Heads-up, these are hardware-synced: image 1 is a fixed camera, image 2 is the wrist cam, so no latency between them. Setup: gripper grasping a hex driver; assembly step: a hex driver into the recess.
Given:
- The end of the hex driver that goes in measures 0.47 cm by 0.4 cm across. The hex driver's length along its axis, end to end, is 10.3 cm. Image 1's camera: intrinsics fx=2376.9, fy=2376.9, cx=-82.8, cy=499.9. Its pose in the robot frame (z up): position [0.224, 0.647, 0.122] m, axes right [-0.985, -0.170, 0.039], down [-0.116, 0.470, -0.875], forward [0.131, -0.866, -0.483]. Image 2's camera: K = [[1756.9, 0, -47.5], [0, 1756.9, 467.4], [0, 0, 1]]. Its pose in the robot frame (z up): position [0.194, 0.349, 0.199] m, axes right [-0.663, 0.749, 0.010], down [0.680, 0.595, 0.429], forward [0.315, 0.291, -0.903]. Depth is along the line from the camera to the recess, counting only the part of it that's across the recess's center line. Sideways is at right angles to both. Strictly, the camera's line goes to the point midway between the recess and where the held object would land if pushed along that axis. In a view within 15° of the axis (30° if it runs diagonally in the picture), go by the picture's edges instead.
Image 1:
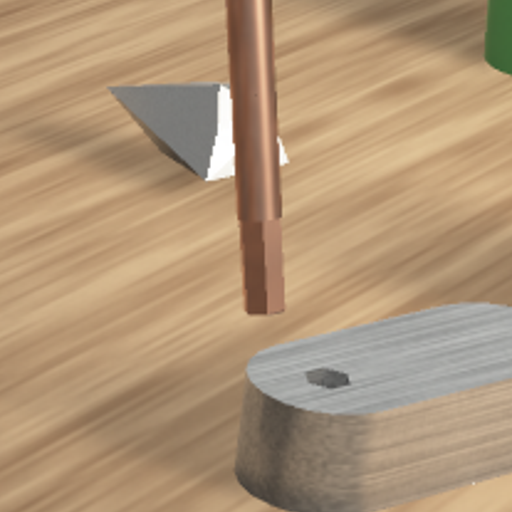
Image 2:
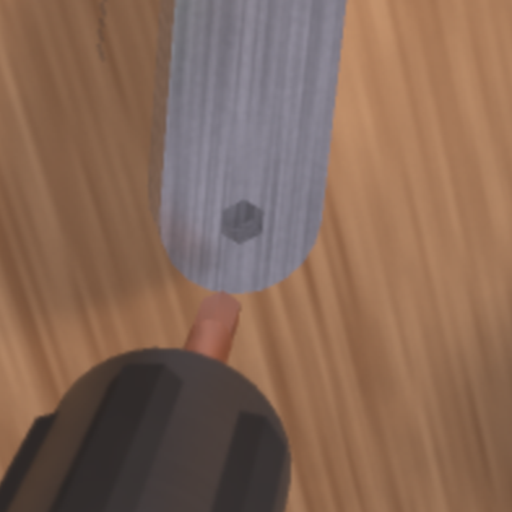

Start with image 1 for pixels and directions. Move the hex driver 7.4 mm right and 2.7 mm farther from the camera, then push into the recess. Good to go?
Not yet. Tilt the hex driver's tail end 10° right and 12° closer to the camera, pivoting on its tip. Then make that move, and guide it straight in.
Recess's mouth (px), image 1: (327, 378)
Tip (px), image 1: (264, 312)
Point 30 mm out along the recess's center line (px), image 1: (364, 111)
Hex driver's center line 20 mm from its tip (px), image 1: (254, 121)
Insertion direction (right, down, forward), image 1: [-0.04, 0.87, 0.48]
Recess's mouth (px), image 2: (242, 222)
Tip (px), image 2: (221, 309)
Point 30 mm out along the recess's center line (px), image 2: (292, 317)
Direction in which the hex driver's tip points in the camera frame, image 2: [0.25, -0.41, 0.88]
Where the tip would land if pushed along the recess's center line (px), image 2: (210, 284)
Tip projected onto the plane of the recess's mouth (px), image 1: (256, 381)

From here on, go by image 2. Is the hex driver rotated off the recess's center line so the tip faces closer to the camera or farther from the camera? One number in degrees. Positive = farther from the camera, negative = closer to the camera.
8

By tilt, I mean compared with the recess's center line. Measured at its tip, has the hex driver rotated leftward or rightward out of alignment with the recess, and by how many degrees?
Rightward, 13°
